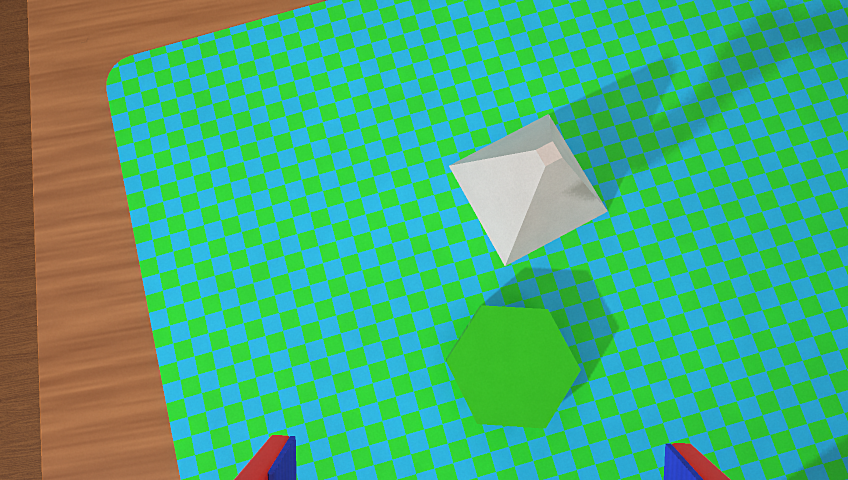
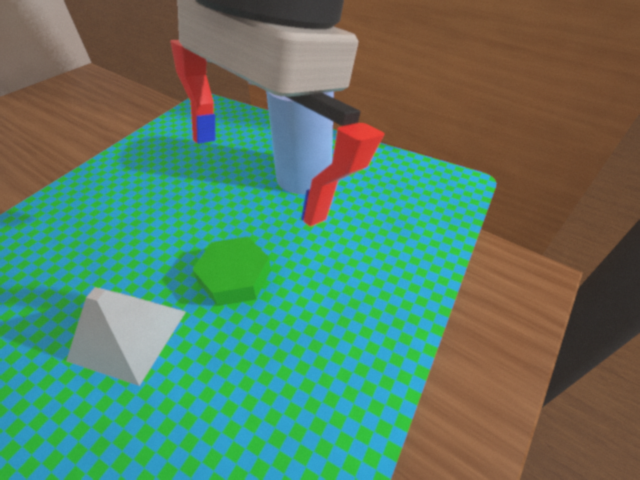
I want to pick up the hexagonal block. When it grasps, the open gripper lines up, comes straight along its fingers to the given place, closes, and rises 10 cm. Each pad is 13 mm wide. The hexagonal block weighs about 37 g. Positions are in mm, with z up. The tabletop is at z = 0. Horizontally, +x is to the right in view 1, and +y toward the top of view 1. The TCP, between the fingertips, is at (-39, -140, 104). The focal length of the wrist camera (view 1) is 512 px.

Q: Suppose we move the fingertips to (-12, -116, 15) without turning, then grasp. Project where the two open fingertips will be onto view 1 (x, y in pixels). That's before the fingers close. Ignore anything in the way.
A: (411, 349) and (633, 352)

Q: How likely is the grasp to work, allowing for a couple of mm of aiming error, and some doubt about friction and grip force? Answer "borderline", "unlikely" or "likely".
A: likely
